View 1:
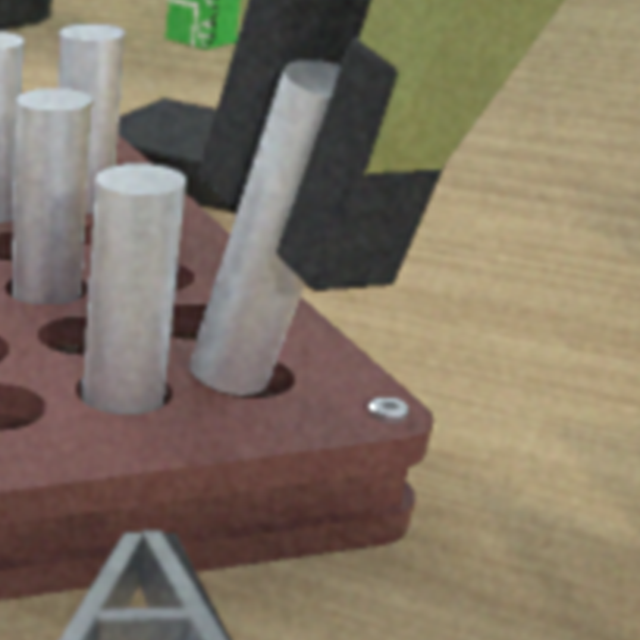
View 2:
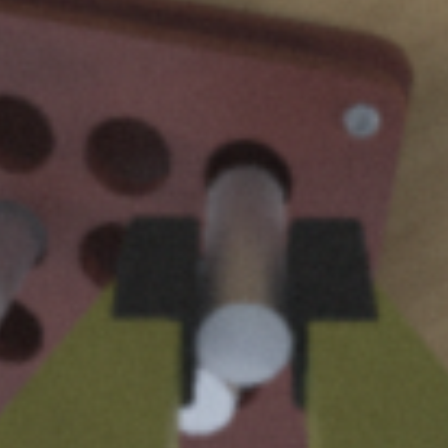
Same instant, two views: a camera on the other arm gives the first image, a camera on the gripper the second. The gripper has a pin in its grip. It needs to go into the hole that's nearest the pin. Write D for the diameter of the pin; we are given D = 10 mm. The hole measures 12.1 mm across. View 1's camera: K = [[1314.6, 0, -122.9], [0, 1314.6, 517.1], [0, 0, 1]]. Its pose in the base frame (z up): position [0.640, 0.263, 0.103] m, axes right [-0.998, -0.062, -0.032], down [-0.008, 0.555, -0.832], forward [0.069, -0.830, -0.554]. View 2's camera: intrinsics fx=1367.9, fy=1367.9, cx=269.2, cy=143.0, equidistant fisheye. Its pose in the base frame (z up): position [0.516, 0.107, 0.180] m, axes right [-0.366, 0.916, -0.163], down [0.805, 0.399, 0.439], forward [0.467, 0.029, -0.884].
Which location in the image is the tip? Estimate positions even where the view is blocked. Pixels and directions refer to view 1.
(228, 370)
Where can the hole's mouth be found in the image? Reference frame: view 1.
(246, 375)
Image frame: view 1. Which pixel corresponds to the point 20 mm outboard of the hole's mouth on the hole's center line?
(267, 225)
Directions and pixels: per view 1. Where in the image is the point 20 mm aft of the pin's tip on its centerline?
(278, 230)
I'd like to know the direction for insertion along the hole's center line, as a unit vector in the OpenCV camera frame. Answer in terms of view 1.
[0.03, 0.83, 0.55]
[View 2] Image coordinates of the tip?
(245, 201)
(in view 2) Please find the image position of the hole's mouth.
(247, 180)
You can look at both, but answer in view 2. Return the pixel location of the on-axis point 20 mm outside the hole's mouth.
(217, 257)
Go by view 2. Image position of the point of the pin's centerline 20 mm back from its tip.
(244, 269)
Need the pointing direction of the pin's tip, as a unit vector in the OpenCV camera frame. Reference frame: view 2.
[-0.01, -0.36, 0.93]
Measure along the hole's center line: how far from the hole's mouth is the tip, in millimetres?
1.1 mm
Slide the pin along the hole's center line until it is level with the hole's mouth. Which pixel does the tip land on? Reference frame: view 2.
(247, 197)
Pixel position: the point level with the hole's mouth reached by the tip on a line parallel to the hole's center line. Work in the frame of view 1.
(227, 378)
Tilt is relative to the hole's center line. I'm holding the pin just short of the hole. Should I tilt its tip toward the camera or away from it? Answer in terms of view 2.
Toward the camera.
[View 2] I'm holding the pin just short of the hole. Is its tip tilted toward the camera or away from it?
Away from the camera.
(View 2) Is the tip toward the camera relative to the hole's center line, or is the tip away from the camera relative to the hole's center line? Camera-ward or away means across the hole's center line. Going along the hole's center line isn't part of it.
Away
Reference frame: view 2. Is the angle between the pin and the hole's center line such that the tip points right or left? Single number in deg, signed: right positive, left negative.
-8
